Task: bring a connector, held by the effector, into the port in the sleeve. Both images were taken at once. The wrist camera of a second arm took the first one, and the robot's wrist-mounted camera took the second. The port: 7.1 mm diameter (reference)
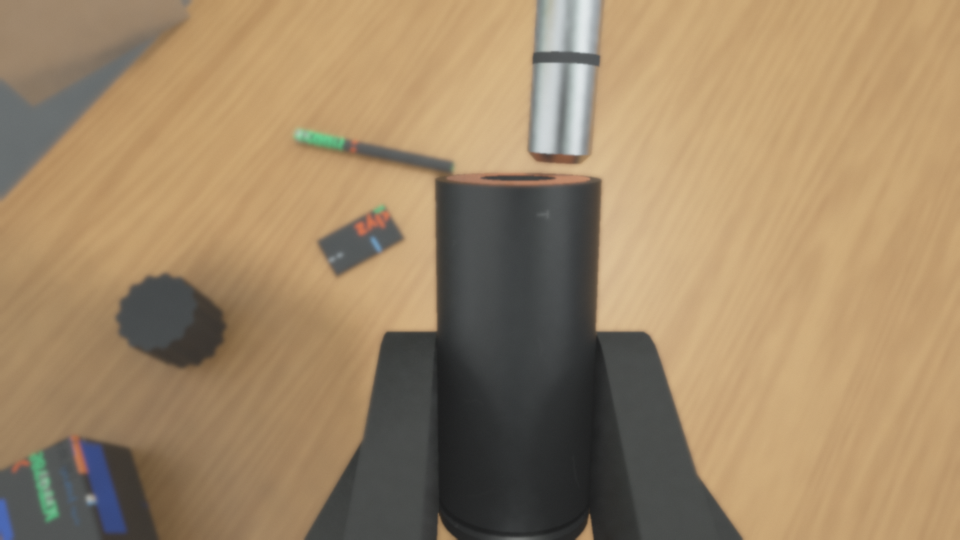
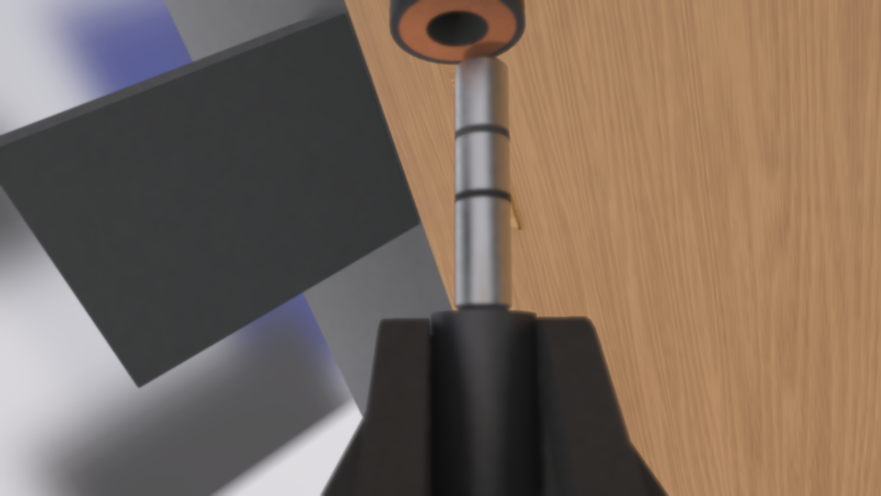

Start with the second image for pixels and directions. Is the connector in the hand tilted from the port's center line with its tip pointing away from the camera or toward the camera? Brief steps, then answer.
Tip at [481, 63]
30 mm back along its center line: [483, 314]
If it were straight, that would be at [488, 313]
The difference has a component of 1.7 px away from the camera
At about 1.22 px/mm, that's 1.7 / 1.22 = 1.4 mm
Its tail end leans asin(1.4 / 30) = 3° that way, so its tip points toward the camera
Final answer: toward
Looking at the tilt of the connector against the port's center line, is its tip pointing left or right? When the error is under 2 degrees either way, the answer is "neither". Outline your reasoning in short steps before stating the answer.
Tip at [481, 63]
30 mm back along its center line: [483, 314]
If it were straight, that would be at [488, 313]
The difference has a component of 4.8 px left
At about 9.19 px/mm, that's 4.8 / 9.19 = 0.5 mm
Its tail end leans asin(0.5 / 30) = 1° that way, so its tip points right
Final answer: neither
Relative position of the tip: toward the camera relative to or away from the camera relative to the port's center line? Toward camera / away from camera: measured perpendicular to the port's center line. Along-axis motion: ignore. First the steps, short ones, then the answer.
The second image: tip at [481, 63], port at [457, 29]
The first image: tip at [558, 162], port at [517, 178]
Let g be the gap along the axis, d the offset away from the second image's camera, and s the offset to the right in the second image
s ≈ 2.7 mm
In the second image it looks 3.9 mm out along the axis: 0.84 g + 0.55 d - 0.01 s = 3.9
In the first image it looks 3.9 mm across the axis (right is positive): 0.92 d - 0.4 s = 3.9
Solving: g = 1.1 mm, d = 5.4 mm
Final answer: away
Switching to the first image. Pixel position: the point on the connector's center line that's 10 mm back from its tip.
[566, 55]
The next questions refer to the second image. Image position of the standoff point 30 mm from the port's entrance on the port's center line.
[462, 294]
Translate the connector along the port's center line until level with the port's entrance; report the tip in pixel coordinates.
[481, 54]
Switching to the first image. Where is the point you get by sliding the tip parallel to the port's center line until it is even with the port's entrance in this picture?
[558, 174]
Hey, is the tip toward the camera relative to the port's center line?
no
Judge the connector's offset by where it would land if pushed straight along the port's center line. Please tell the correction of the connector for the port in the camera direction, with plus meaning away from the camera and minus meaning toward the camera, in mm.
-4.7 mm
